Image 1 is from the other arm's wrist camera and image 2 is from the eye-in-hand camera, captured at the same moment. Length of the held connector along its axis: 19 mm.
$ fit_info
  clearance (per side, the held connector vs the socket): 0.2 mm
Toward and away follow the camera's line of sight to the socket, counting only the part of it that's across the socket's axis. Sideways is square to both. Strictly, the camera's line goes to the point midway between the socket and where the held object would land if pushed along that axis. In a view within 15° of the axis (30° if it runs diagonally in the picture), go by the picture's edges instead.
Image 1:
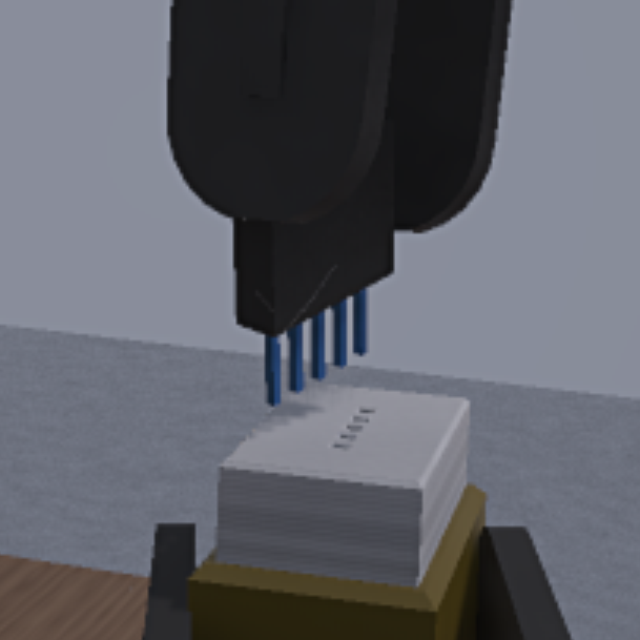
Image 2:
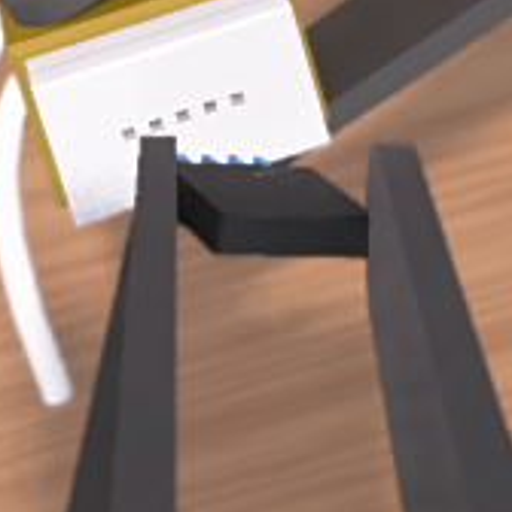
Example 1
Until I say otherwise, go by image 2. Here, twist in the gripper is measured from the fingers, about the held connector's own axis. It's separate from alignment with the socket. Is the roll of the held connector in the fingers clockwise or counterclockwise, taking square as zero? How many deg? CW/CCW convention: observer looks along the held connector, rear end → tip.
Clockwise, 8 degrees

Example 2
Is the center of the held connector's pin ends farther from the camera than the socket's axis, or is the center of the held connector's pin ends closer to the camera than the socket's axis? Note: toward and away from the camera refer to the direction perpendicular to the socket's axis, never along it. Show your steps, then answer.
Image 2: tip at [204, 158], socket at [183, 117]
Image 1: tip at [318, 377], socket at [353, 427]
Let g be the gap along the axis, d the offset away from image 2's camera, and s the offset to the right in image 2
s ≈ 0.3 mm
In image 2 it looks 3.9 mm out along the axis: 0.42 g + 0.91 d = 3.9
In image 1 it looks 3.4 mm out along the axis: 0.96 g + 0.02 d - 0.26 s = 3.4
Solving: g = 3.6 mm, d = 2.6 mm
Answer: Farther

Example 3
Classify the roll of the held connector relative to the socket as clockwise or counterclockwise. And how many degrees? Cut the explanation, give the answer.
Clockwise, 27 degrees

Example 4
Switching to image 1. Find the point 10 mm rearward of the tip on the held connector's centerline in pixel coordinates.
[316, 251]

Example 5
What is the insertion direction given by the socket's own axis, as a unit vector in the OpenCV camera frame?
[-0.03, 0.99, 0.13]

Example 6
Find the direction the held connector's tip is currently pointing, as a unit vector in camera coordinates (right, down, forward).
[0.04, 0.94, 0.35]

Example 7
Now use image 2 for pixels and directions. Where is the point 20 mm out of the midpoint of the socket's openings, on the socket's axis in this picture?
[225, 216]

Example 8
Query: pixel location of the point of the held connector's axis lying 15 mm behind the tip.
[278, 220]

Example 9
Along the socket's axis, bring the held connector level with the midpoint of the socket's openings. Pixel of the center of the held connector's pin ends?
[197, 141]

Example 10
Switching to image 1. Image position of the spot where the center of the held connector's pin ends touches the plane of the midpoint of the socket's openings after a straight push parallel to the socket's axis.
[316, 425]

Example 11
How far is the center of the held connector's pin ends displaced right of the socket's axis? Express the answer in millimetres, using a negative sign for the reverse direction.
-2.7

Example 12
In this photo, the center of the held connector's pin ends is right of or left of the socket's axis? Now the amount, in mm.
Left, 2.7 mm
